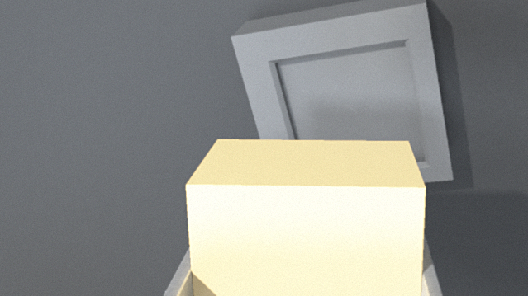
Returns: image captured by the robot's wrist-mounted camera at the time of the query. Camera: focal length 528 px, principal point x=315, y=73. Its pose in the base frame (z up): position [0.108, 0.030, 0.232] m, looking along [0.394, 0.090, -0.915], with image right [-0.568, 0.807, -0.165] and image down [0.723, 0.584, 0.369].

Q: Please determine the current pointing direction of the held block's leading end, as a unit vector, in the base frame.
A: [0.21, 0.01, -0.98]
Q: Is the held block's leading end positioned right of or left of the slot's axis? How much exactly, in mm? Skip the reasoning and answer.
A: left, 3.1 mm
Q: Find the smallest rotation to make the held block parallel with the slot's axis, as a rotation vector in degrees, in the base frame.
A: [0, 12, 0]
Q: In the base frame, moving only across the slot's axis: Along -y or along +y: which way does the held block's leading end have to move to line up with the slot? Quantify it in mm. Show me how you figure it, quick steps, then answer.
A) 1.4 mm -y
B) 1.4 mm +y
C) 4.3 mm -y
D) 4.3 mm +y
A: Move right ≈ 3.1 mm, along [-0.40, 0.92, 0.00]
Move farther from the camera ≈ 3.5 mm, along [0.92, 0.40, 0.00]
y: 3.1 × 0.92 + 3.5 × 0.4 = 4.3 mm
Final answer: D
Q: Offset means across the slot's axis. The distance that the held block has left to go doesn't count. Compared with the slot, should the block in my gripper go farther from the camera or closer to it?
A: It should go farther from the camera.
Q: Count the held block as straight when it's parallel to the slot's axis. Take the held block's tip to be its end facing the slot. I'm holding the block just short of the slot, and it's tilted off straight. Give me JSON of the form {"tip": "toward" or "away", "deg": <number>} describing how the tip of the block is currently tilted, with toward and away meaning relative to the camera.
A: {"tip": "away", "deg": 11}
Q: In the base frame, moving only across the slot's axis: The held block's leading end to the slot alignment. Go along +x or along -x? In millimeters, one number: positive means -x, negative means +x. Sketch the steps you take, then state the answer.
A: Move right ≈ 3.1 mm, along [-0.40, 0.92, 0.00]
Move farther from the camera ≈ 3.5 mm, along [0.92, 0.40, 0.00]
x: 3.1 × -0.4 + 3.5 × 0.92 = 2.0 mm
Final answer: -2.0
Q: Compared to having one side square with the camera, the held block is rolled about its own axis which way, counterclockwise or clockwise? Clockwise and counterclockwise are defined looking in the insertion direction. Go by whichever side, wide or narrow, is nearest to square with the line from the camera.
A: counterclockwise
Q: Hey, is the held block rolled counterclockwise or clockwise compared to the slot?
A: clockwise
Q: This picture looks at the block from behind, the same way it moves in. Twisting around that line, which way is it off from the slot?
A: Clockwise.
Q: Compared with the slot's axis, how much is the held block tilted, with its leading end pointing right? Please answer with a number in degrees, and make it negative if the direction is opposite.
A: -4
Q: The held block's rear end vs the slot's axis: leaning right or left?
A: right
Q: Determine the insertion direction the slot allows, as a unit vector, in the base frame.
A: [0.00, 0.00, -1.00]
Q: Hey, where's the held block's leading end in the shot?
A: x=313, y=227
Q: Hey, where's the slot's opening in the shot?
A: x=350, y=114
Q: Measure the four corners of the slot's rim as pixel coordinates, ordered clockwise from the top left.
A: x=273, y=64, x=404, y=44, x=425, y=163, x=303, y=176
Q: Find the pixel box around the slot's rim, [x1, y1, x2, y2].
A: [273, 44, 425, 176]
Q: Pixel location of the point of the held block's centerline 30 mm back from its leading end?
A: x=306, y=289
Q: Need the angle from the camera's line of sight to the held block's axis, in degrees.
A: 28°
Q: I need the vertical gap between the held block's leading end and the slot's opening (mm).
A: 83.1 mm
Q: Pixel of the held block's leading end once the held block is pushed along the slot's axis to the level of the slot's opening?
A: x=345, y=106
